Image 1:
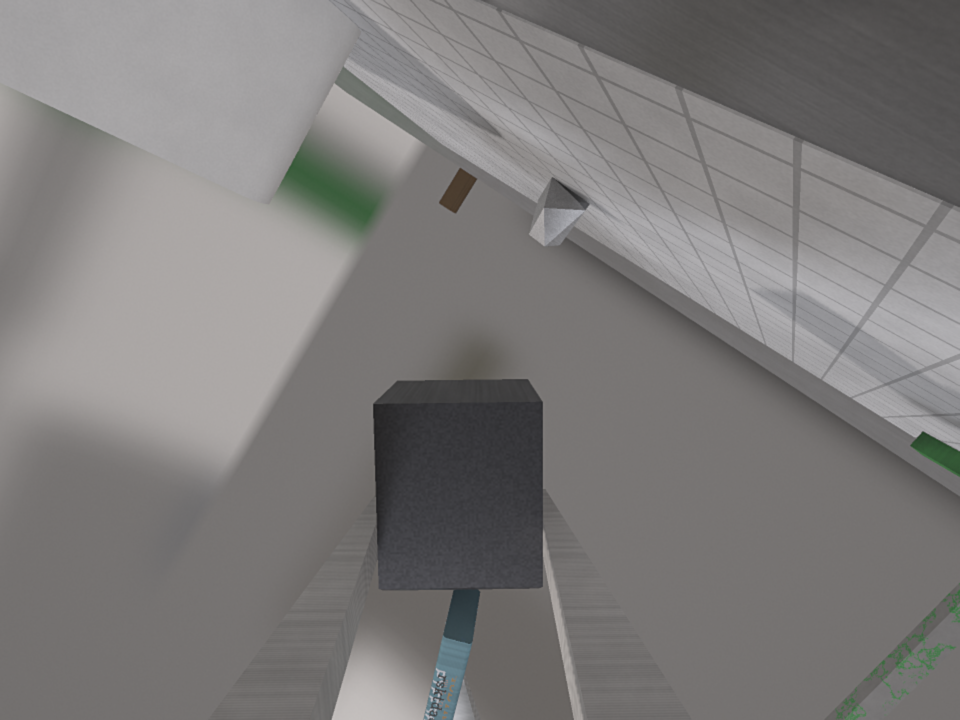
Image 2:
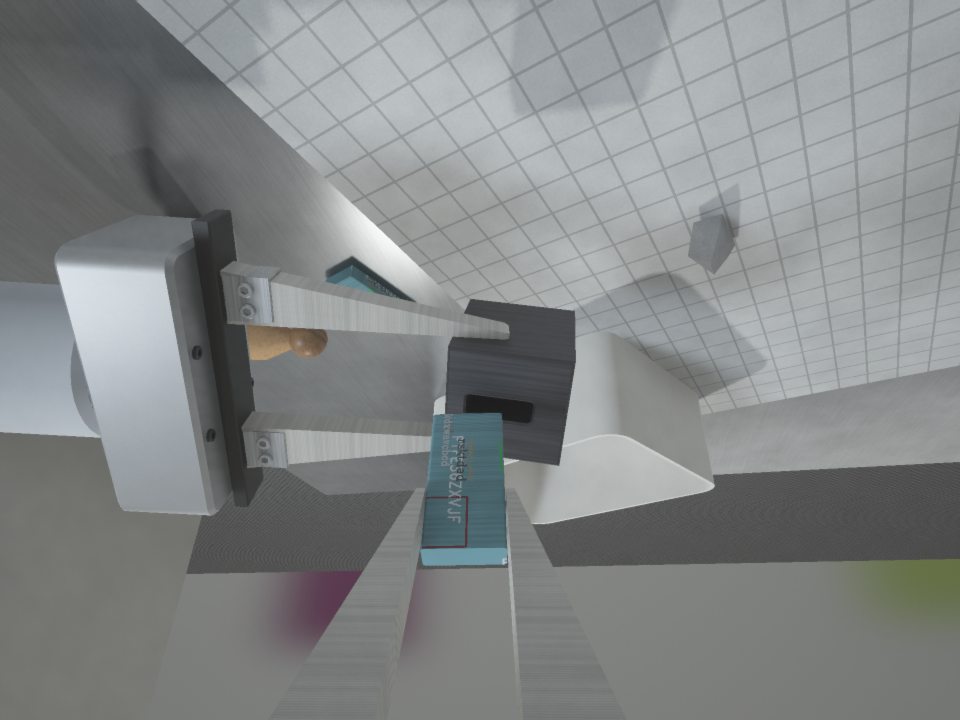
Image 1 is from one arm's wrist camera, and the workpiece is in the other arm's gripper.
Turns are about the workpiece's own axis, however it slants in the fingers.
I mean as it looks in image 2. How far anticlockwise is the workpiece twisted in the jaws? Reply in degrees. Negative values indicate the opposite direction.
1.9
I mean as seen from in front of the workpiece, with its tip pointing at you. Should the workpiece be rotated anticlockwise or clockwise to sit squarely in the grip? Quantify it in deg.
Anticlockwise, 1.9°
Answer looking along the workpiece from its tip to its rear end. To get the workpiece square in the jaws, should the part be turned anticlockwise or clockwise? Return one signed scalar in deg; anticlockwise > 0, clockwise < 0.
1.9
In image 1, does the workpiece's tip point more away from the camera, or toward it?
Toward
